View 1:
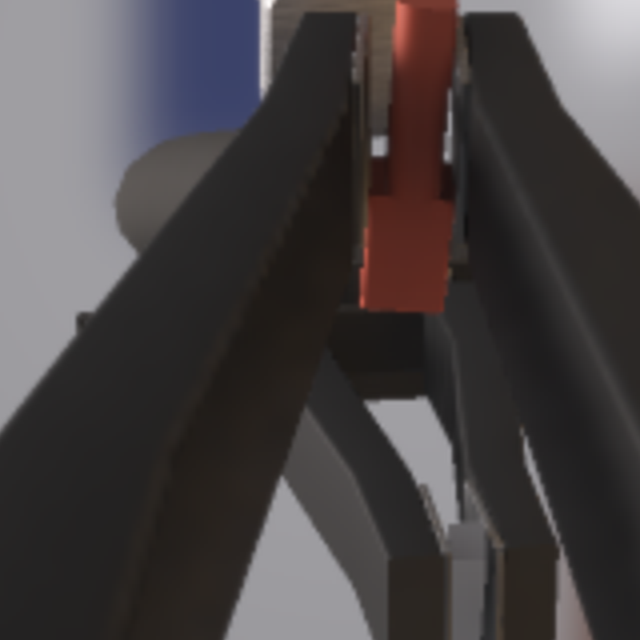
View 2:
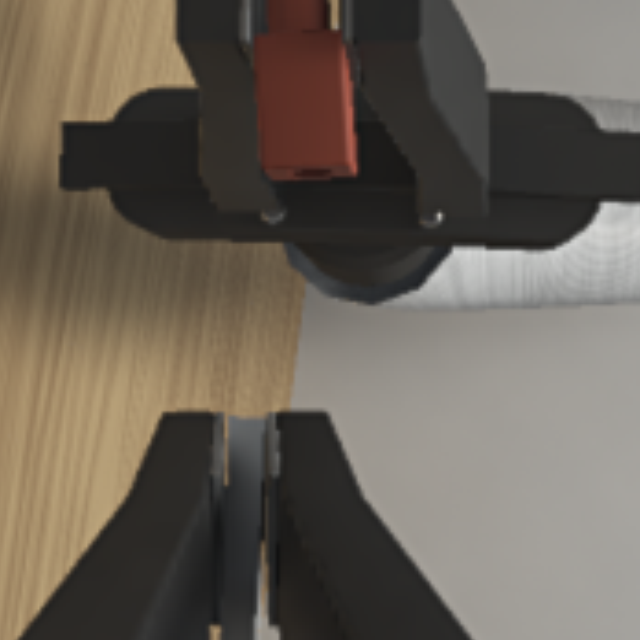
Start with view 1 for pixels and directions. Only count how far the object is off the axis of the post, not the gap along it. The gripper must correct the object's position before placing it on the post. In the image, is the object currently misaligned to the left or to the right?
To the left
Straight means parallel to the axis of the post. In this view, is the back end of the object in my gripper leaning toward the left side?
No
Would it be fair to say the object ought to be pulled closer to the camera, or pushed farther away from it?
pulled
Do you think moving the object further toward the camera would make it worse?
No
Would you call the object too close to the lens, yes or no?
No
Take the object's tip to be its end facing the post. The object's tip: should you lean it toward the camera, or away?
away
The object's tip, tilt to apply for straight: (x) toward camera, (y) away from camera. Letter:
y
